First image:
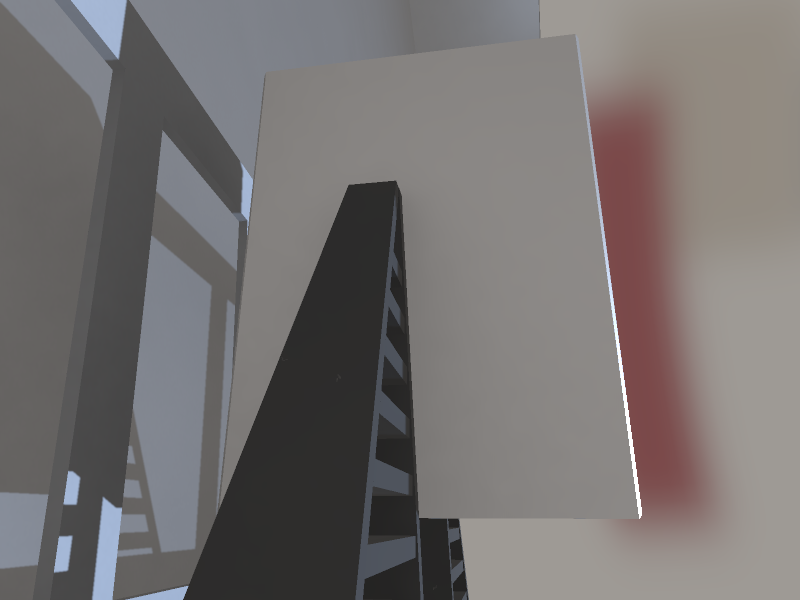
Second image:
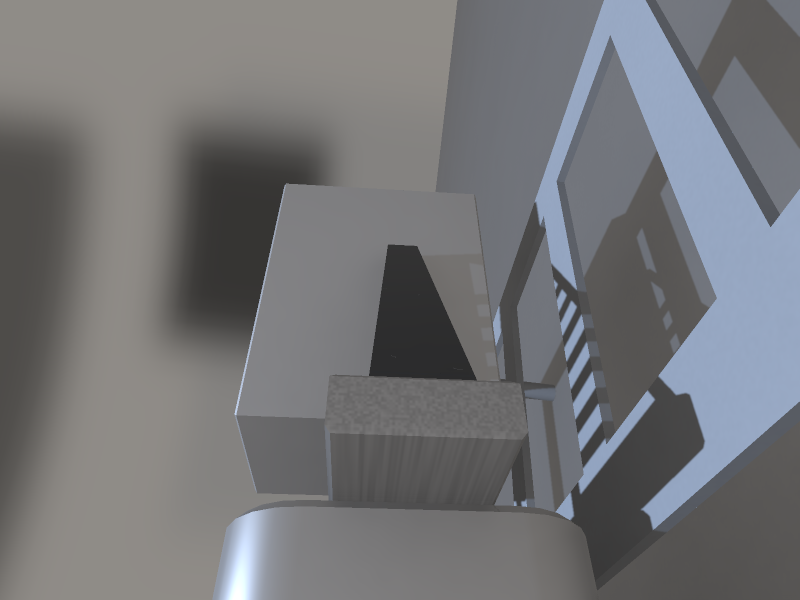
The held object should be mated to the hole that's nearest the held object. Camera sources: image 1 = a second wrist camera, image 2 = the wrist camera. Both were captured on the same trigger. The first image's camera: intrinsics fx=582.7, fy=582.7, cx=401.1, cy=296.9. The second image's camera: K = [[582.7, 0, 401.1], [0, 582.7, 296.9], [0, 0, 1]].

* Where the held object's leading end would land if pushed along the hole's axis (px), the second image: (534, 342)
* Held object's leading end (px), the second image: (476, 335)
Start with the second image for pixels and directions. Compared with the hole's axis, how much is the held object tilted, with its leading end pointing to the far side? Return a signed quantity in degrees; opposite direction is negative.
1
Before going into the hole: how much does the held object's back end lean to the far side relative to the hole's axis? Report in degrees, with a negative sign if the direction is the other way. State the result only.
-1
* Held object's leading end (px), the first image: (284, 302)
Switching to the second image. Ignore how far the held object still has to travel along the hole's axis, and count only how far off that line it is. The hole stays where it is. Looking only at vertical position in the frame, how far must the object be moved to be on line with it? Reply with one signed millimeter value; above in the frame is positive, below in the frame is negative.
-5 mm
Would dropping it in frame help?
Yes
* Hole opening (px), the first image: (199, 354)
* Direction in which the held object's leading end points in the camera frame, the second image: [1.00, 0.05, 0.05]
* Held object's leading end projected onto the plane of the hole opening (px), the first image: (202, 311)
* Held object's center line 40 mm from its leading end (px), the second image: (274, 327)
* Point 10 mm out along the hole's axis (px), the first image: (270, 347)
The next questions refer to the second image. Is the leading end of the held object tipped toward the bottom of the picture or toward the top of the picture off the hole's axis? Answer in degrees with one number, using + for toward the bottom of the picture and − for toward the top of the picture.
-4
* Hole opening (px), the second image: (537, 368)
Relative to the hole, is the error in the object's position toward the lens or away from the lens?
Away from the lens
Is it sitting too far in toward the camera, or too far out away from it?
Too far out away from it
